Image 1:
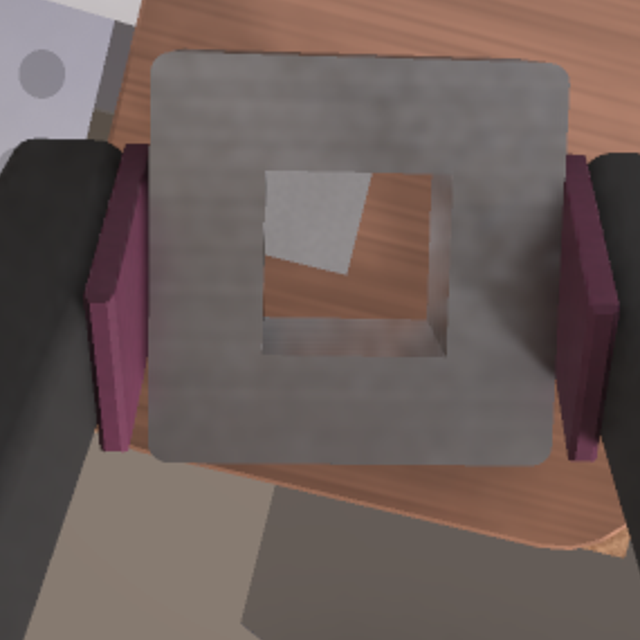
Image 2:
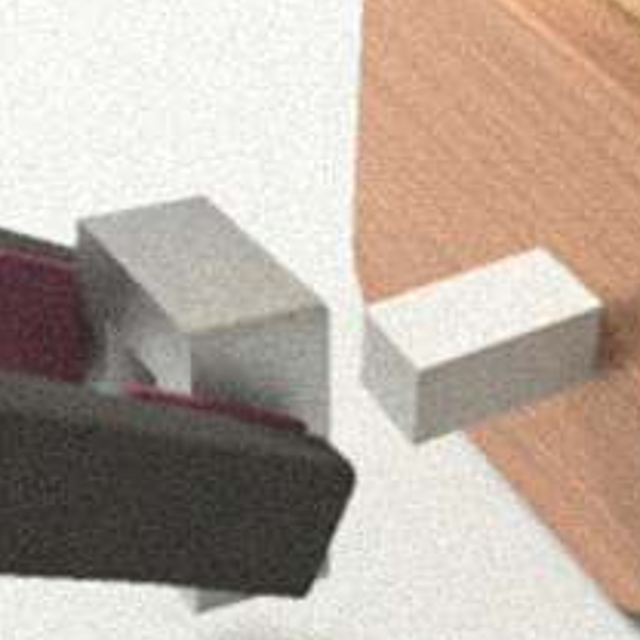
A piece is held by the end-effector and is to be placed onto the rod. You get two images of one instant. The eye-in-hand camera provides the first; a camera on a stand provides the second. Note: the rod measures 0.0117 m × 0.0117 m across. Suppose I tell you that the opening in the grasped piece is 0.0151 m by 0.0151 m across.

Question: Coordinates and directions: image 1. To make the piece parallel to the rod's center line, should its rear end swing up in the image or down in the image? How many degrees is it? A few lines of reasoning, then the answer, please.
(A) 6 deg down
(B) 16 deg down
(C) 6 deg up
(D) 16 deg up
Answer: Leading end at (347, 237)
10 mm back along its center line: (353, 254)
If it were straight, that would be at (349, 243)
The difference has a component of 11.4 px down in the image
At about 11.76 px/mm, that's 11.4 / 11.76 = 1.0 mm
Its rear end leans asin(1.0 / 10) = 6° that way, so its leading end points up in the image
So: C
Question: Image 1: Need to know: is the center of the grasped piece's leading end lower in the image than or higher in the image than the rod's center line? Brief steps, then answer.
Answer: Leading end at (347, 237), rod at (304, 204)
Gap along the axis ≈ 13.5 mm
Pushed straight on, it lands at (345, 231)
Its miss has a component of 26.6 px down in the image
Scale that way ≈ 9.92 px/mm
Offset = 26.6 / 9.92 = 2.7 mm
So: Lower
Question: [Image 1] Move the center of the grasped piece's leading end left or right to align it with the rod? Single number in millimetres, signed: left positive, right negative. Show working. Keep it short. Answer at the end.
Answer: Leading end at (347, 237), rod at (304, 204)
Gap along the axis ≈ 13.5 mm
Pushed straight on, it lands at (345, 231)
Its miss has a component of 40.8 px right
Scale that way ≈ 9.93 px/mm
Offset = 40.8 / 9.93 = 4.1 mm
So: +4.1
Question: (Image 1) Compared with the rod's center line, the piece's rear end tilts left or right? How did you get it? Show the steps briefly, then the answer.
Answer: Leading end at (347, 237)
10 mm back along its center line: (353, 254)
If it were straight, that would be at (349, 243)
The difference has a component of 3.6 px right
At about 11.78 px/mm, that's 3.6 / 11.78 = 0.3 mm
Its rear end leans asin(0.3 / 10) = 2° that way, so its leading end points left
So: Right
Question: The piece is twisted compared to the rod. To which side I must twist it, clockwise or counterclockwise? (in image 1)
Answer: Clockwise
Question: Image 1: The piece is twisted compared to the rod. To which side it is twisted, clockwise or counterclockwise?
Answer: Counterclockwise
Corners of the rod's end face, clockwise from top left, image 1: (261, 133), (374, 162), (346, 275), (233, 247)
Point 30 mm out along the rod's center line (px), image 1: (300, 213)
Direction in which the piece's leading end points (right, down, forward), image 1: [-0.07, -0.15, 0.99]
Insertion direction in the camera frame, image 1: [-0.04, -0.06, 1.00]
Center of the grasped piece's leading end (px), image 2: (263, 378)
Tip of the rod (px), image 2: (388, 377)
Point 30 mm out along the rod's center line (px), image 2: (148, 462)
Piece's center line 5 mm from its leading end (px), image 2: (222, 388)
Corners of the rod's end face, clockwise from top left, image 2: (363, 307), (418, 370), (412, 447), (360, 384)
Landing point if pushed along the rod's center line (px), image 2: (367, 342)
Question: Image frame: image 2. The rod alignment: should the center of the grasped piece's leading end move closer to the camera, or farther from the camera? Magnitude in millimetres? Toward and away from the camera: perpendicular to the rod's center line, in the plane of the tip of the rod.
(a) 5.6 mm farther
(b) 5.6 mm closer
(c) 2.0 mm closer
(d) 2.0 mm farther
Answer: c
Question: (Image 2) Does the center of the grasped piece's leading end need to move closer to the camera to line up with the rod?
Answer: Yes
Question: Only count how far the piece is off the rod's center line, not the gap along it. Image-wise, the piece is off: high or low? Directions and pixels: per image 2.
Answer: High
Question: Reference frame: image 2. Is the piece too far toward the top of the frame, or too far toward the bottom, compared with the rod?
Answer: Too far toward the top
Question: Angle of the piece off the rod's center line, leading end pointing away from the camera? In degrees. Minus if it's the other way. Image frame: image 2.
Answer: +2
